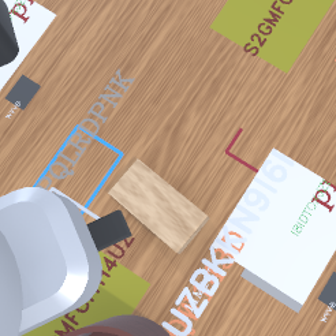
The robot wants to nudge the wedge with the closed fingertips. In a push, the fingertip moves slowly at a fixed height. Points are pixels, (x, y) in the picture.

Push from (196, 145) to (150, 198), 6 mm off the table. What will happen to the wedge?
It slides, and turns counterclockwise by about 35° (seen from above).
